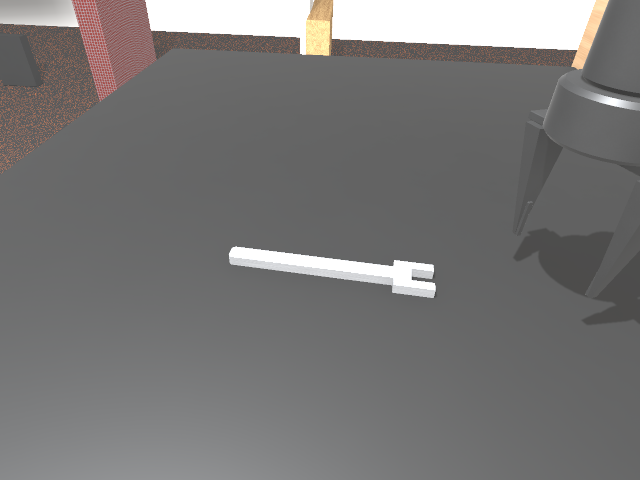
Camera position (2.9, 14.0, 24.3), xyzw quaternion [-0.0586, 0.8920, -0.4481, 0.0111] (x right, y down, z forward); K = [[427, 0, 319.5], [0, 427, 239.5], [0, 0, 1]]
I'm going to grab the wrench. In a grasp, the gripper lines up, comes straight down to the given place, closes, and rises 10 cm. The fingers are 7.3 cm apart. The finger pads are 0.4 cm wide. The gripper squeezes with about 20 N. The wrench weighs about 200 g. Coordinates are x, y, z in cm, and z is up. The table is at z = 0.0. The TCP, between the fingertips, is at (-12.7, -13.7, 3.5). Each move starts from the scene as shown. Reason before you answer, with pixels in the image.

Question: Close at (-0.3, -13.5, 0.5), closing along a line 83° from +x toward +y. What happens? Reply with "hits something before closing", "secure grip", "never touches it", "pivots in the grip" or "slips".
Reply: Open fingertips: (381, 307) and (391, 250)
Their height above the table: 0.5 cm
Way in: clear.
The fingers overlap it by 0.3 cm from their tips.
Width at the pads: 1.4 cm
Once gripped, the pads press on it head-on.
Weight: about 200 g
Center of mass: (339, 268), 4.1 cm horizontally from the middle of where it's gripped
The pads can hold that.
Answer: secure grip

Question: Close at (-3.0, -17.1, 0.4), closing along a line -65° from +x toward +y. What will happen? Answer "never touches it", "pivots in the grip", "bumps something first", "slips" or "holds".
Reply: Open fingertips: (396, 231) and (436, 280)
Their height above the table: 0.4 cm
Way in: clear.
The fingers overlap it by 0.5 cm from their tips.
Width at the pads: 1.0 cm
Once gripped, the pads press on it about 15° from head-on.
Weight: about 200 g
Center of mass: (339, 268), 7.9 cm horizontally from the middle of where it's gripped
That's more twist than the pads can resist.
Answer: pivots in the grip
